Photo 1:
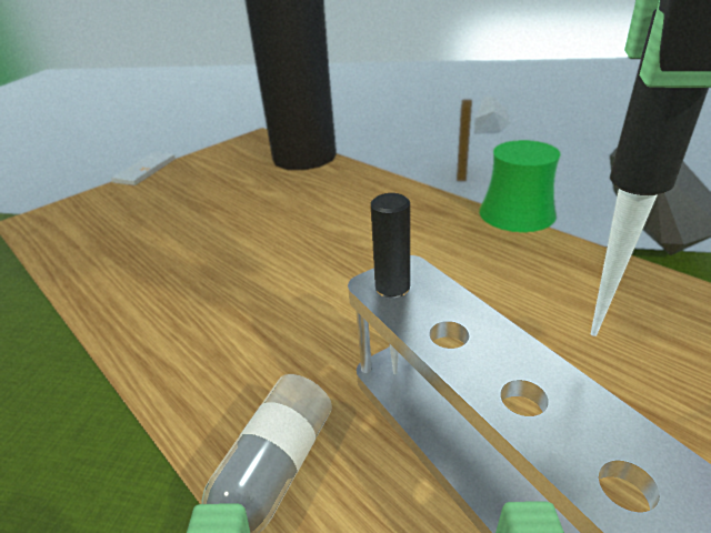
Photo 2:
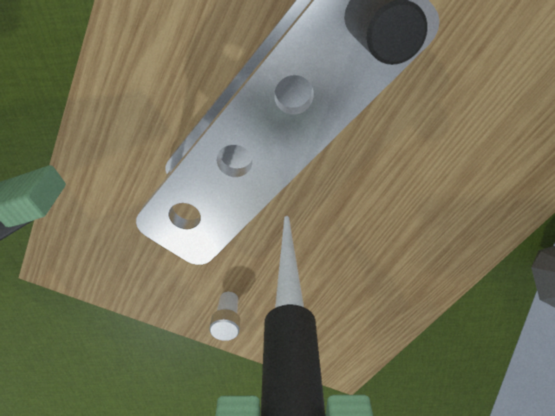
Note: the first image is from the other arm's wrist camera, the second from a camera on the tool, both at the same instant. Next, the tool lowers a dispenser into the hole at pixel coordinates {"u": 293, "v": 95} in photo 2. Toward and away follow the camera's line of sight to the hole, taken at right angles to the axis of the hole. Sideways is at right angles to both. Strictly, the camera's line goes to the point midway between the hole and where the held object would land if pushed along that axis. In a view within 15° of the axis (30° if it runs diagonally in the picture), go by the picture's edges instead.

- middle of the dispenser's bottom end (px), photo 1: (593, 334)
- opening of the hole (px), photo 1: (449, 334)
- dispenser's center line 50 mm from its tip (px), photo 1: (640, 183)
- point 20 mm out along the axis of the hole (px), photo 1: (452, 289)
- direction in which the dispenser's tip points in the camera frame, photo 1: [0.07, 0.80, 0.59]
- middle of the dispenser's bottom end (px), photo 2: (286, 218)
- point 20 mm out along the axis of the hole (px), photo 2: (296, 114)
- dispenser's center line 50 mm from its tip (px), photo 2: (289, 320)
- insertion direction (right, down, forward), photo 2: [0.00, -0.53, 0.85]
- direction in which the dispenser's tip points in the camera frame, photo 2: [0.00, -0.53, 0.85]
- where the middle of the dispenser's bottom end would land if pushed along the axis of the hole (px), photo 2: (286, 202)
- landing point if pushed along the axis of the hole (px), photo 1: (585, 359)
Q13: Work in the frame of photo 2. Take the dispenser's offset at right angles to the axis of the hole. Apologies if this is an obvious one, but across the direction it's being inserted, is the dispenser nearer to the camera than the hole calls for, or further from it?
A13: further
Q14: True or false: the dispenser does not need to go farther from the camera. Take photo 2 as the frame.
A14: True
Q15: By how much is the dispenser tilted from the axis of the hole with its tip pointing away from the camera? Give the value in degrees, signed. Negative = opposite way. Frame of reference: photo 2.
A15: 0.0
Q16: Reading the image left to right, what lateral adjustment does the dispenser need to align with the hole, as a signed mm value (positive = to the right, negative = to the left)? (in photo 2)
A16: +5.1 mm
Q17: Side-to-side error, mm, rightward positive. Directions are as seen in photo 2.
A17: -5.1 mm
